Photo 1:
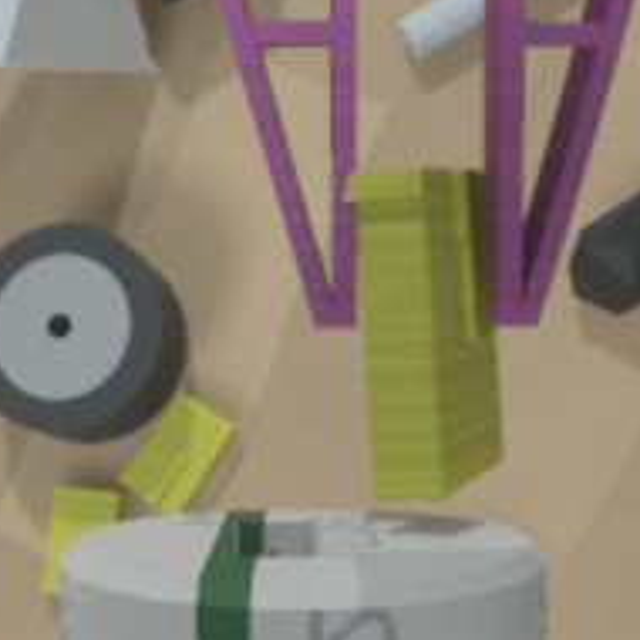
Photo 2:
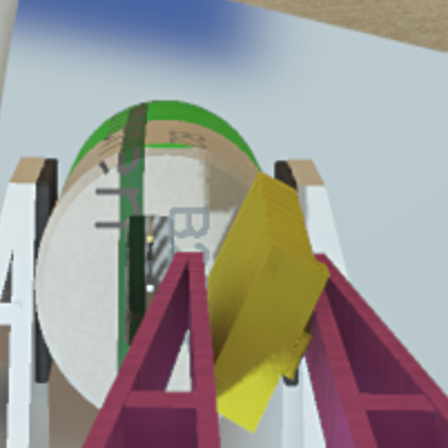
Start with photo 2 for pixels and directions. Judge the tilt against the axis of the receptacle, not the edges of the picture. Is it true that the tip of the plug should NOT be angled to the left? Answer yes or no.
no
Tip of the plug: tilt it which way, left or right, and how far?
4° to the left
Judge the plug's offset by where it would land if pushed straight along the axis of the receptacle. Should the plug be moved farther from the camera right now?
Yes
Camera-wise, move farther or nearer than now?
Farther
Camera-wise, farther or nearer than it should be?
Nearer
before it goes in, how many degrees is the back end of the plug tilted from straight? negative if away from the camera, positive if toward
-3°
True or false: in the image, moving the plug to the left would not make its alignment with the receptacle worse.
True
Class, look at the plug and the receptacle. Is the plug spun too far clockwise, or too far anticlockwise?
clockwise
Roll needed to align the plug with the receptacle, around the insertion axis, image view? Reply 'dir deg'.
ccw 27
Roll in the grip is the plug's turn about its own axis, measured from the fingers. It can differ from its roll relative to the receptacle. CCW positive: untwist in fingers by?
+27°
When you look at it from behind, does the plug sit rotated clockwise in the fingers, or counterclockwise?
clockwise
